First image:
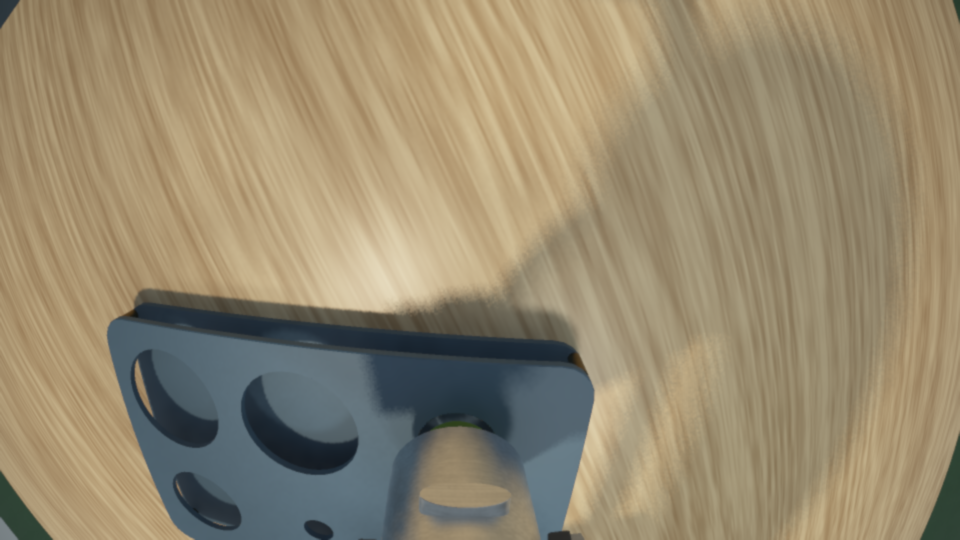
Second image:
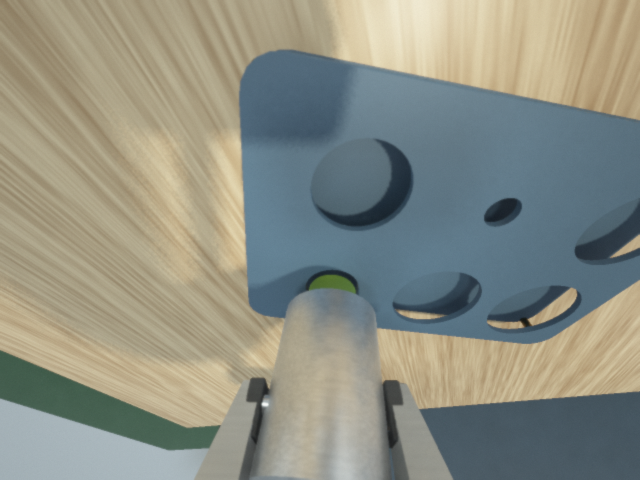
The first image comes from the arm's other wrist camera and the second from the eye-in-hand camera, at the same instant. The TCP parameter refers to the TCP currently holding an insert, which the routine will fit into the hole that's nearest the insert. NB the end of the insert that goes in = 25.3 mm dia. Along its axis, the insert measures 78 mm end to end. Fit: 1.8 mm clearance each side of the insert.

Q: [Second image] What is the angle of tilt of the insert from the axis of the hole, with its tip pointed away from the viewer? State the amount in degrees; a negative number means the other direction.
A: 0
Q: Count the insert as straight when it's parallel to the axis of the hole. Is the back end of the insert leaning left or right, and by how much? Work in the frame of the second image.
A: Left, 4°
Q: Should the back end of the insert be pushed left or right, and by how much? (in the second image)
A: Right, 4°
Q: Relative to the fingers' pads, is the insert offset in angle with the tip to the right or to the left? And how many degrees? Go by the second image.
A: 4° right
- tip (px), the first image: (456, 447)
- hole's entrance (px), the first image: (457, 445)
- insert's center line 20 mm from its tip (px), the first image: (458, 484)
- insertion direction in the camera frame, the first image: [0.00, -0.27, 0.96]
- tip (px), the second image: (332, 289)
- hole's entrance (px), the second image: (332, 288)
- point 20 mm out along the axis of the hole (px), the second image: (332, 320)
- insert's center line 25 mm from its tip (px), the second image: (329, 331)
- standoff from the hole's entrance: 0.10 cm
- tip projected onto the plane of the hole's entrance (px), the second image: (332, 288)
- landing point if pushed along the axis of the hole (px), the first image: (456, 445)
